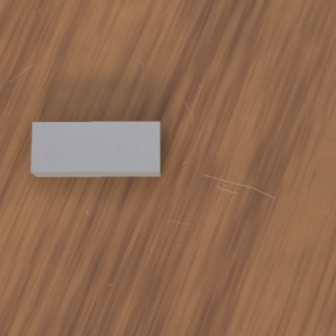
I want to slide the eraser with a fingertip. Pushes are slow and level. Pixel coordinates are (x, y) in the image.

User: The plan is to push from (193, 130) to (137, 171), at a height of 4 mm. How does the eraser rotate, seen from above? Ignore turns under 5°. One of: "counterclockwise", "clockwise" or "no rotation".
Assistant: clockwise
